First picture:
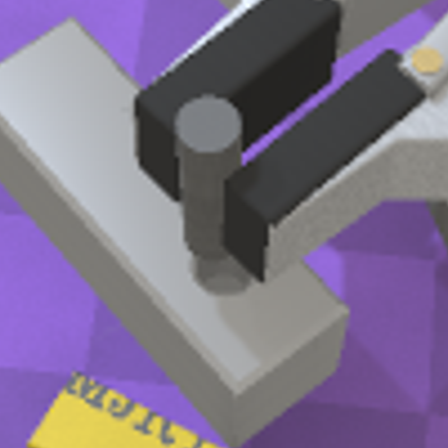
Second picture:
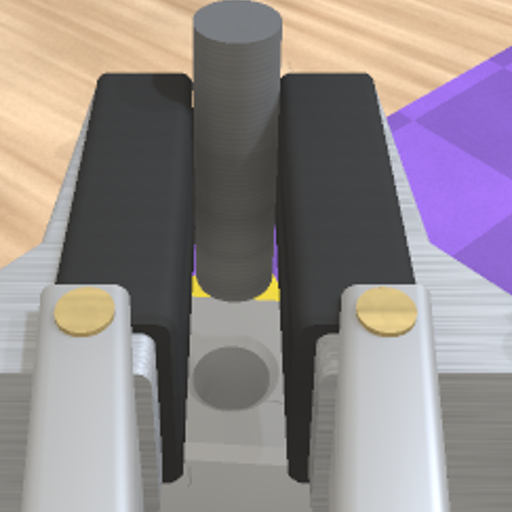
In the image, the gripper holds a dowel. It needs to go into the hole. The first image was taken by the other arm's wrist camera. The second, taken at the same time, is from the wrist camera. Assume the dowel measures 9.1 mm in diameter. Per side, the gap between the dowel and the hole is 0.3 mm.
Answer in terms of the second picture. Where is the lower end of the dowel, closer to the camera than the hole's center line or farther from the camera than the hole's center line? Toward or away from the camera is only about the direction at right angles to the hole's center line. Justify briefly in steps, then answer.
The second picture: bottom at [234, 274], hole at [231, 371]
The first picture: bottom at [212, 236], hole at [225, 265]
Let g be the gap along the axis, d the offset away from the second picture's camera, and s the offset to the right in the second picture
s ≈ 0.4 mm
In the second picture it looks 10.9 mm out along the axis: 0.63 g + 0.77 d = 10.9
In the first picture it looks 4.6 mm out along the axis: 0.45 g - 0.64 d + 0.62 s = 4.6
Solving: g = 13.8 mm, d = 2.9 mm
Answer: Farther
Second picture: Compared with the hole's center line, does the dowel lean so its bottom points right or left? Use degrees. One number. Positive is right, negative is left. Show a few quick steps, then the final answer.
Bottom at [234, 274]
30 mm back along its center line: [236, 57]
If it were straight, that would be at [233, 62]
The difference has a component of 3.0 px right
At about 9.76 px/mm, that's 3.0 / 9.76 = 0.3 mm
Its rear end leans asin(0.3 / 30) = 1° that way, so its bottom points left
Answer: -1
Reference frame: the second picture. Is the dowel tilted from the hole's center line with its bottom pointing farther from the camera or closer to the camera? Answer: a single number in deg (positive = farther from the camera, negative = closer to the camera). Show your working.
If it were straight, the dowel would be seen about 44° from end-on
It's seen about 46° from end-on
Its rear end leans 46 - 44 = 2° farther from the camera, so its bottom points closer to the camera
Answer: -2
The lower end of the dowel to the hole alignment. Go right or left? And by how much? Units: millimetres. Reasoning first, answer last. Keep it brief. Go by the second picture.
Bottom at [234, 274], hole at [231, 371]
Gap along the axis ≈ 13.7 mm
Pushed straight in, it lands at [234, 352]
Its miss has a component of 3.1 px right
Scale that way ≈ 8.04 px/mm
Offset = 3.1 / 8.04 = 0.4 mm
Answer: 0.4 mm left
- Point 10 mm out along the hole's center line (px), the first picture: [226, 237]
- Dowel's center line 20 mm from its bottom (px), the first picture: [210, 174]
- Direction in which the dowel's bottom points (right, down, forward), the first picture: [0.01, 0.43, 0.90]
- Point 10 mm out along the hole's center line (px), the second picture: [231, 314]
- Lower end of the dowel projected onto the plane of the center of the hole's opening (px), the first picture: [211, 274]
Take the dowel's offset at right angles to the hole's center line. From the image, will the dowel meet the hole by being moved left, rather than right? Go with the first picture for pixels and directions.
No
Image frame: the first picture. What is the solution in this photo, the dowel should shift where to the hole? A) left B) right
B
